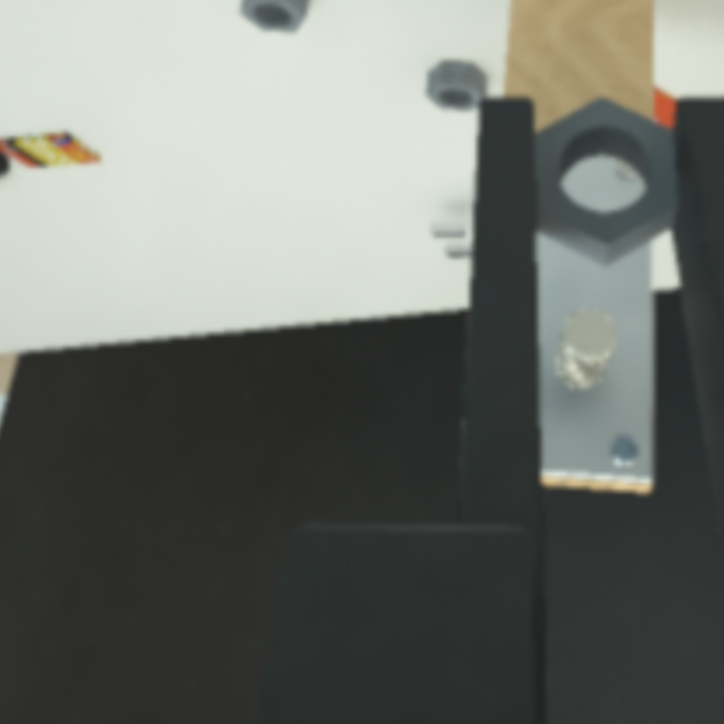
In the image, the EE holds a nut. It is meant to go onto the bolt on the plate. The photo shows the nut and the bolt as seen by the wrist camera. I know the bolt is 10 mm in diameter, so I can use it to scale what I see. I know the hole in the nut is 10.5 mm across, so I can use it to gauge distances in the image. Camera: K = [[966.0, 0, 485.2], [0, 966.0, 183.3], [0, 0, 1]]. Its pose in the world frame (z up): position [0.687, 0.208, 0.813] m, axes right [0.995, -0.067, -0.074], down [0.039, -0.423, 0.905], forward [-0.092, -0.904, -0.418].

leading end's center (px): [602, 195]
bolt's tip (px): [590, 333]
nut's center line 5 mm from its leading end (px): [603, 179]
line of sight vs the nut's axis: 22 degrees
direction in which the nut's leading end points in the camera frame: [0.09, 0.38, 0.92]
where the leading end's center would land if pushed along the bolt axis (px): [565, 339]
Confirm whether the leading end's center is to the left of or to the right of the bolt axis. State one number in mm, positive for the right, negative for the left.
-4.0
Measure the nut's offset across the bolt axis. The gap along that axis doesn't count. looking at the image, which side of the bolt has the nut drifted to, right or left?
left
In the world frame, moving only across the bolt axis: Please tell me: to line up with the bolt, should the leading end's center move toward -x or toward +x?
+x
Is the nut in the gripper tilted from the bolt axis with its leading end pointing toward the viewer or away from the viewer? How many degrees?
away, 4 degrees
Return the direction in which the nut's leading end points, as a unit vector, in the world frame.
[0.02, -1.00, -0.05]
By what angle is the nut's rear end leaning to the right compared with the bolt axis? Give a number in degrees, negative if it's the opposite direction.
-4
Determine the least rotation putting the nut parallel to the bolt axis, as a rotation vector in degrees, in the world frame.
[-3, 0, -5]
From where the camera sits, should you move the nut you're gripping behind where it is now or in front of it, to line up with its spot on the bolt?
Behind
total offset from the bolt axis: 4.7 mm
